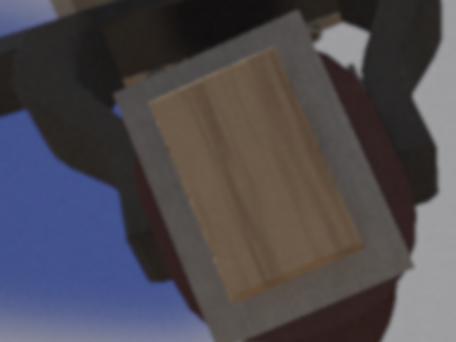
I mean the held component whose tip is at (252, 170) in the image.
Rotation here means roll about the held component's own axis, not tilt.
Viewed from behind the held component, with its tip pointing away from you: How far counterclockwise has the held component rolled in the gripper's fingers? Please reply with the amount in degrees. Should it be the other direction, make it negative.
-6

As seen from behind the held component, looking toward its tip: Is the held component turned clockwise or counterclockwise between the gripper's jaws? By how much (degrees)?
6 degrees clockwise

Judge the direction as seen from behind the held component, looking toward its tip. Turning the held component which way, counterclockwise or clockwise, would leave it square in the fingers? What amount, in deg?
6 degrees counterclockwise
